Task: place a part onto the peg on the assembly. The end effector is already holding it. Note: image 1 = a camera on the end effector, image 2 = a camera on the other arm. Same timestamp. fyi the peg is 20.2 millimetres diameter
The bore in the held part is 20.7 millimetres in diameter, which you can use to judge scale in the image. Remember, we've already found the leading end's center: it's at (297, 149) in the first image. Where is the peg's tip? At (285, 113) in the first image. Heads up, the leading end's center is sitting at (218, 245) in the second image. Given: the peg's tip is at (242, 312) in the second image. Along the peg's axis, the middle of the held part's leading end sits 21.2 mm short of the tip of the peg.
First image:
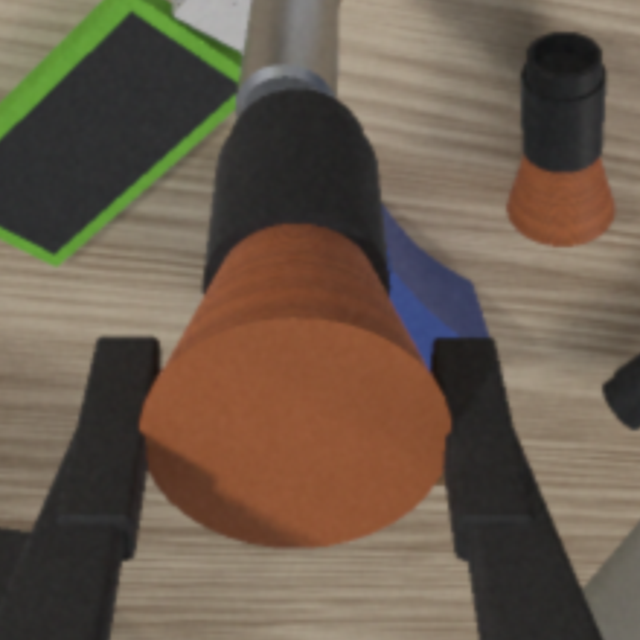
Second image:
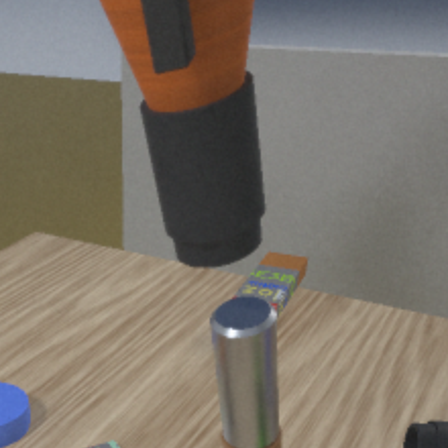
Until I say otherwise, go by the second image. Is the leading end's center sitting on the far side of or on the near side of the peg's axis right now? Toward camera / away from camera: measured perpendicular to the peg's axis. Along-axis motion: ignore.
Far side
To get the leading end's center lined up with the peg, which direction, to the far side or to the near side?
Near side
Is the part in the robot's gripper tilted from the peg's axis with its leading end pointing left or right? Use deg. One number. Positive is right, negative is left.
3
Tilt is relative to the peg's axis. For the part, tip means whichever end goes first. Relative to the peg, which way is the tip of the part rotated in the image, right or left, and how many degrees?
Right, 3 degrees
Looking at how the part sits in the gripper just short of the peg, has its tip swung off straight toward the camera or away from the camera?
Its tip has swung 3° toward the camera.
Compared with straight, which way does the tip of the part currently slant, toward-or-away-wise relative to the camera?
Toward the camera
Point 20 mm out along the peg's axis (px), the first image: (280, 172)
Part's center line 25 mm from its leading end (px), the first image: (297, 228)
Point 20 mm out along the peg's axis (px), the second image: (238, 254)
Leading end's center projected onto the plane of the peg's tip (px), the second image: (224, 307)
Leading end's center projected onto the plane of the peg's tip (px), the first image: (301, 87)
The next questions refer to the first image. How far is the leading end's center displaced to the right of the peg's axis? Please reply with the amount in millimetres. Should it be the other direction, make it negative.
2.7
